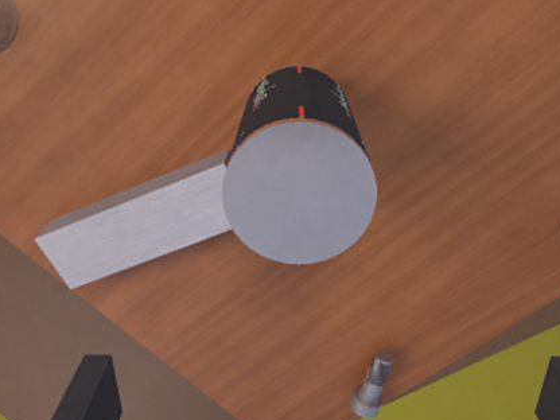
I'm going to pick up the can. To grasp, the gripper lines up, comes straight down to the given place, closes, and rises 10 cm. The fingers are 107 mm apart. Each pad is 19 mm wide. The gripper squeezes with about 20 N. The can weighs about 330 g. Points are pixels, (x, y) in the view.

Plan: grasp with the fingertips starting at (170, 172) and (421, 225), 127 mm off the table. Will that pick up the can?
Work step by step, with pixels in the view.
Way in: clear.
Between the pads: nothing. They close 5 mm short of it.
Answer: No
